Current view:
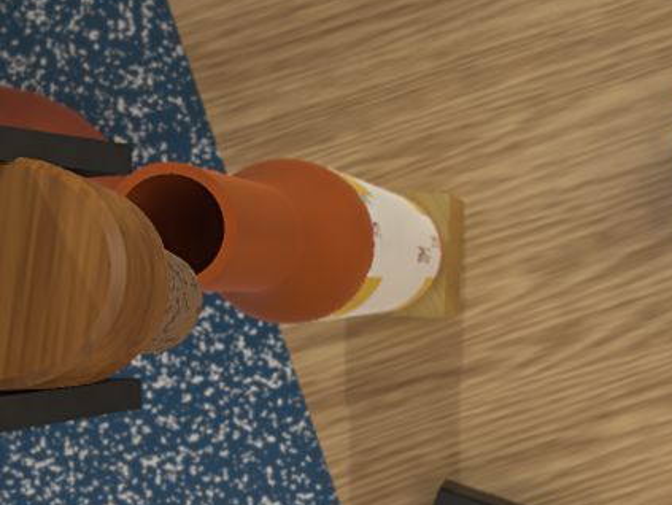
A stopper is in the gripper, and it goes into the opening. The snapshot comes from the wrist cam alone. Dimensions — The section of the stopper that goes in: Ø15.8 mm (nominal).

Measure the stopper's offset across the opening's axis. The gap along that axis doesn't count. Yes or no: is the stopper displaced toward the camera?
Yes
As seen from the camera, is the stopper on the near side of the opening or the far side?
near
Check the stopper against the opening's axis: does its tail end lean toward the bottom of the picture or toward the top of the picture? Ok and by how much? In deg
6° up
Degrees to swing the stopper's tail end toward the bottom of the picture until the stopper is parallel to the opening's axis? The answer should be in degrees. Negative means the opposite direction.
6
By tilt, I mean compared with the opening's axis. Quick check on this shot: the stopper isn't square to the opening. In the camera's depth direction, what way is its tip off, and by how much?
Away from the camera, 2°
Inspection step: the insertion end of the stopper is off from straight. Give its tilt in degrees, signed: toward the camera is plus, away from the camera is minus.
-2°
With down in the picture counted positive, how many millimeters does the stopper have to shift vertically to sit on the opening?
-10 mm
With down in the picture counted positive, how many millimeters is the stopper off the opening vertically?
10 mm
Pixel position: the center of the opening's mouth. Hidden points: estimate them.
(170, 227)
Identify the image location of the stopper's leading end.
(149, 301)
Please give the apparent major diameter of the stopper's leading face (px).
108
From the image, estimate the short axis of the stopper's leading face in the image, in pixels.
102
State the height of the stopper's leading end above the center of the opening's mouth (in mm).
23
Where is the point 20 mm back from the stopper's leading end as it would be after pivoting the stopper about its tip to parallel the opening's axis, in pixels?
(64, 305)
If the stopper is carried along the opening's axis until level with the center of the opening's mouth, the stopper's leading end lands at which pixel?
(218, 297)
